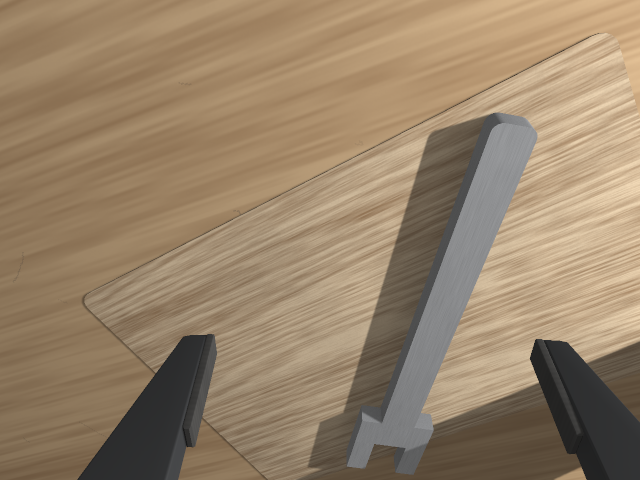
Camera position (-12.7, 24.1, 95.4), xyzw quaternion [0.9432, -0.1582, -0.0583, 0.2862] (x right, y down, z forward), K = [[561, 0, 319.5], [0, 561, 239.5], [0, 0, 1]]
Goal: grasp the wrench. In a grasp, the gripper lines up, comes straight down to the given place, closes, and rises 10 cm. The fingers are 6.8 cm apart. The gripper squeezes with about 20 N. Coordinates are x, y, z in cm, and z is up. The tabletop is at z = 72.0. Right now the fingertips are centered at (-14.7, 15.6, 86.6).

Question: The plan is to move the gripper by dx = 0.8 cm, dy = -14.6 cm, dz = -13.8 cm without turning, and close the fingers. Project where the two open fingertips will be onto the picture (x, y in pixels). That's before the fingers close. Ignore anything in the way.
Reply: (385, 344) and (509, 345)

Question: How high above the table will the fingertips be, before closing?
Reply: 0.8 cm

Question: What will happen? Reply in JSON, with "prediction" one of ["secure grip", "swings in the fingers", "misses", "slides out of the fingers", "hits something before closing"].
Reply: {"prediction": "secure grip"}

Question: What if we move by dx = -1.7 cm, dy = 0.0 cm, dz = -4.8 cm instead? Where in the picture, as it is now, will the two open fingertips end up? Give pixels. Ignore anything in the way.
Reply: (191, 239) and (423, 242)

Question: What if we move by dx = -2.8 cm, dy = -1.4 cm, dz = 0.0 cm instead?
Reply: (137, 410) and (421, 415)

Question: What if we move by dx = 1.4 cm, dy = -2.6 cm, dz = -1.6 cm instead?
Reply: (319, 355) and (583, 360)

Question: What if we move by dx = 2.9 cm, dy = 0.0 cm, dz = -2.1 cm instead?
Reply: (341, 253) and (630, 257)

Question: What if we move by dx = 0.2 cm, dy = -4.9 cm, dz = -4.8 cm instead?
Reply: (308, 340) and (514, 343)

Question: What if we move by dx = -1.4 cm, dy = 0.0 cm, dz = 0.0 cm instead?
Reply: (157, 356) and (464, 361)

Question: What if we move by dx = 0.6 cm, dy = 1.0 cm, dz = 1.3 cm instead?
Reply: (209, 347) and (578, 353)

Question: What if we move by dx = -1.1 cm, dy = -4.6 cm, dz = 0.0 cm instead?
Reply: (252, 472) and (511, 477)
